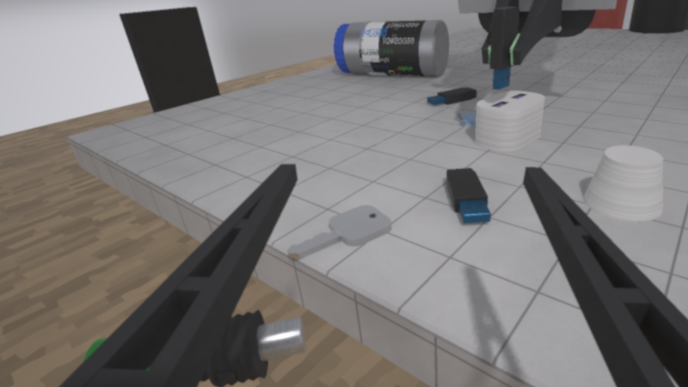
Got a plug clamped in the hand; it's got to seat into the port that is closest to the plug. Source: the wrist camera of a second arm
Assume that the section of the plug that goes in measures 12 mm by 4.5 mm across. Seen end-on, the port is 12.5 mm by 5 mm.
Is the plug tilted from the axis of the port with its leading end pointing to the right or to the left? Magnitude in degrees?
0 degrees
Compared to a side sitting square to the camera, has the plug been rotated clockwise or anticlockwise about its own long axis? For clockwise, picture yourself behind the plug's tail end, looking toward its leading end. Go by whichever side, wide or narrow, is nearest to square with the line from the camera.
clockwise
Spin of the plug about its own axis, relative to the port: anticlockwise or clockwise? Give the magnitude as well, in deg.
0 degrees
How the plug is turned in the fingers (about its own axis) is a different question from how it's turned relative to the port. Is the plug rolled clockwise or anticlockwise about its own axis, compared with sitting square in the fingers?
clockwise
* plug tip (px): [501, 87]
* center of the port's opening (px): [500, 104]
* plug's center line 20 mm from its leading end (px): [503, 53]
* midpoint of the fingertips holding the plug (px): [500, 57]
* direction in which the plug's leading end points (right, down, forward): [0.07, 0.88, 0.46]
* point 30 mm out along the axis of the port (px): [503, 54]
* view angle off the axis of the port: 74 degrees
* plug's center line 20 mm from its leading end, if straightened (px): [503, 53]
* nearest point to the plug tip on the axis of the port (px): [501, 87]
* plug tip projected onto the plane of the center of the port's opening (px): [499, 104]
